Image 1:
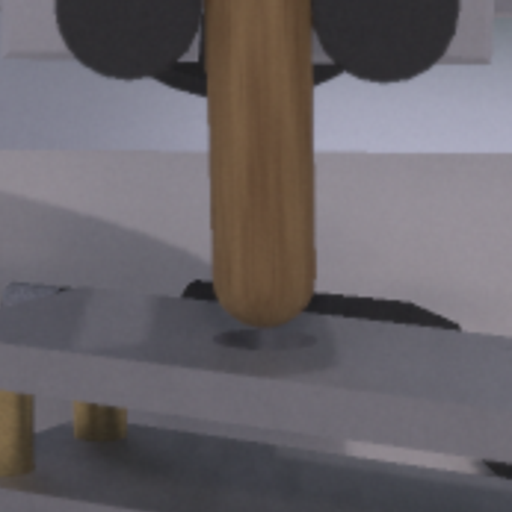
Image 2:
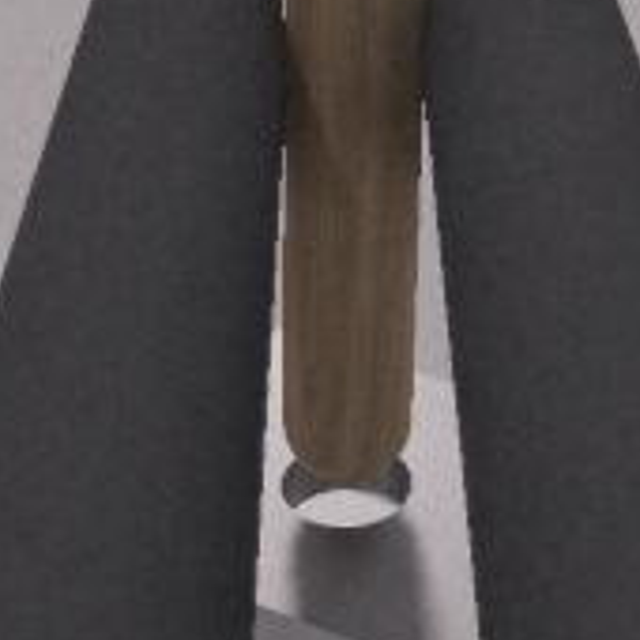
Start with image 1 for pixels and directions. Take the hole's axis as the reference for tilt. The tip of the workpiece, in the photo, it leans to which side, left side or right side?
right
